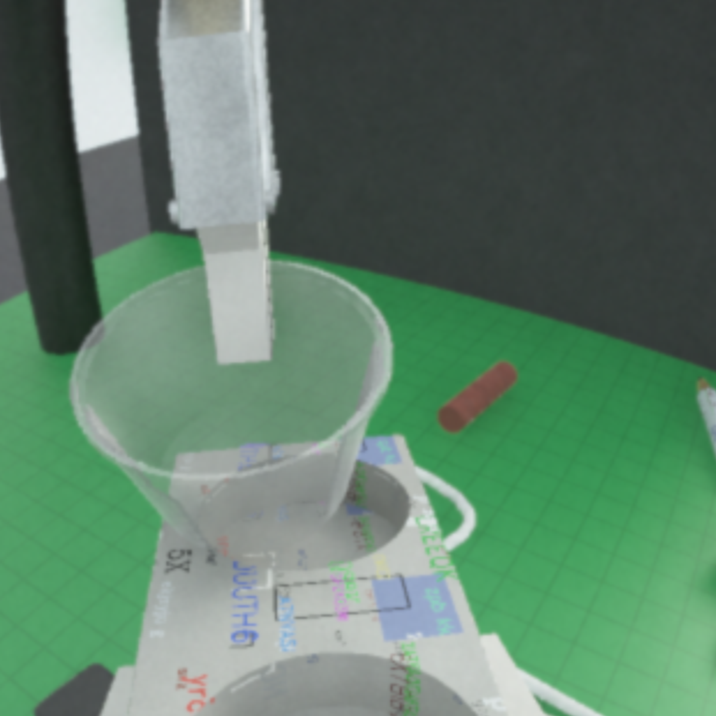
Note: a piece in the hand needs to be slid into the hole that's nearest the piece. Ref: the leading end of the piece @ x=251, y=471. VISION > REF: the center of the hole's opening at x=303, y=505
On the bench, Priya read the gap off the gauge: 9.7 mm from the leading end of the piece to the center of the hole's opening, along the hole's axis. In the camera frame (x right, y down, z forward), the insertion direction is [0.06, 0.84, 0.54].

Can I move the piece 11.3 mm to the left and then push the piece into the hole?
Not yet. That move goes the wrong way. Swing the piece's rear end 2° to the right and 22° further from the camera, pivoting on its leading end. Move the piece 11.3 mm to the right. Then push it straight in.
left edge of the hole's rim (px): x=197, y=515
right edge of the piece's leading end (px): x=348, y=459
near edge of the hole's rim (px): x=313, y=569
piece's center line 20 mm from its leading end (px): x=239, y=411
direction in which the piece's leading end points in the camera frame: [0.05, 0.58, 0.81]
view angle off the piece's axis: 40°
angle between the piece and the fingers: 22°
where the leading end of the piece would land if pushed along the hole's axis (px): x=255, y=507
